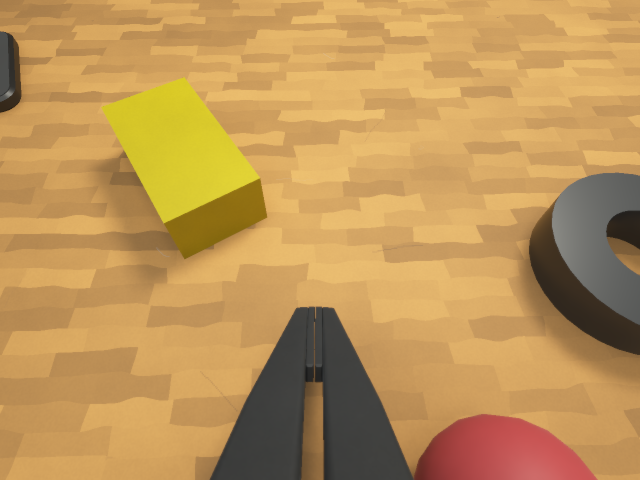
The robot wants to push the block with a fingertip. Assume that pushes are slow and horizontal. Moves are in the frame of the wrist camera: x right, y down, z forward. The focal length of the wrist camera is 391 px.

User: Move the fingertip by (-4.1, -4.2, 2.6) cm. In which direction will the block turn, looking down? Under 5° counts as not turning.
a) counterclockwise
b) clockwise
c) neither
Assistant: c
